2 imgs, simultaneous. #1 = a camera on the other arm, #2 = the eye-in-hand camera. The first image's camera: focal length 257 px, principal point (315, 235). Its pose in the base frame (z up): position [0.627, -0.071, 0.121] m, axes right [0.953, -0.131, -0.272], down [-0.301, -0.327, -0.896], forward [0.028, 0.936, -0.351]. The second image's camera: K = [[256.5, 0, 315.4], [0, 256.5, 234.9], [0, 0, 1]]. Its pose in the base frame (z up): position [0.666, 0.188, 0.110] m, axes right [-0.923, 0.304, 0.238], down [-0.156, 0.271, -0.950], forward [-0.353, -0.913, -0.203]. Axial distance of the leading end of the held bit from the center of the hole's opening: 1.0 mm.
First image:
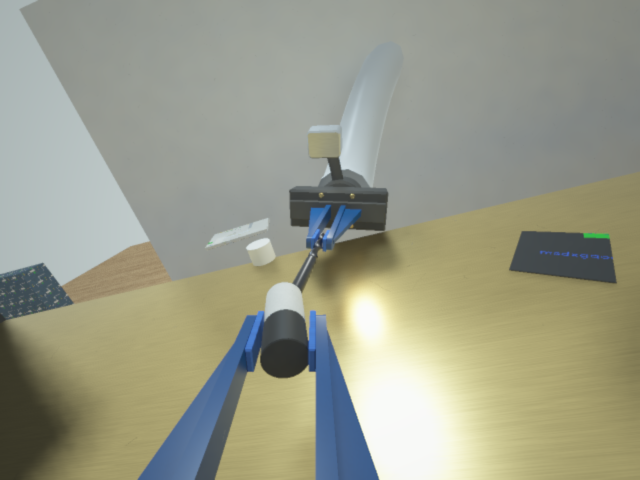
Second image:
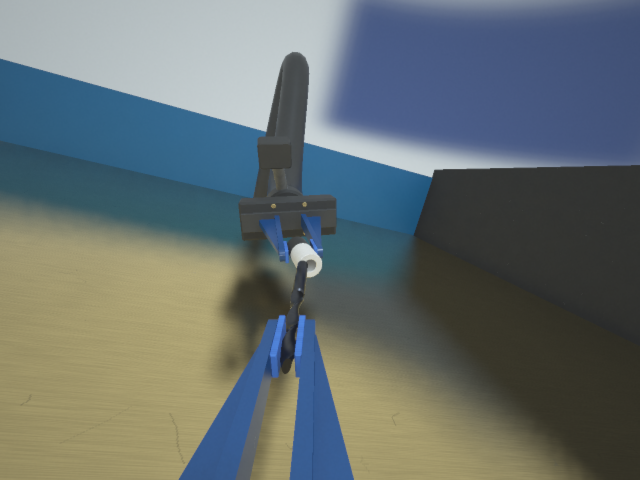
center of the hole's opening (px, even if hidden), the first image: (284, 297)
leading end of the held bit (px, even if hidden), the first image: (295, 292)
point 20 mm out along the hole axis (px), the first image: (283, 278)
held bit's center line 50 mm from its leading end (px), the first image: (315, 252)
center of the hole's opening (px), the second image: (310, 265)
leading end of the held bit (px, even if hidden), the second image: (302, 264)
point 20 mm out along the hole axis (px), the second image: (319, 279)
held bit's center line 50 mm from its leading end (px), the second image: (295, 308)
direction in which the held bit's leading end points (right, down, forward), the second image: [0.02, -0.30, 0.95]
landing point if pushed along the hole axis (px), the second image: (302, 264)
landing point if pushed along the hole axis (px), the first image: (295, 293)
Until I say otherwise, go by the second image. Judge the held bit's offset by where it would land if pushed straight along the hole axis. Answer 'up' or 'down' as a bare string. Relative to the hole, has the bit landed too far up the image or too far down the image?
up
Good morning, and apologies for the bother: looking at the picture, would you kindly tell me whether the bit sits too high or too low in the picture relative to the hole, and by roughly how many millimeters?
Too high, by 2 mm
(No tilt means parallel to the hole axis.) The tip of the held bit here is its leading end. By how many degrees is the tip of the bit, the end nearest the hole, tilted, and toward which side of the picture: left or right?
18° to the right
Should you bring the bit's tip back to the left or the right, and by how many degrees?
The left, 18°
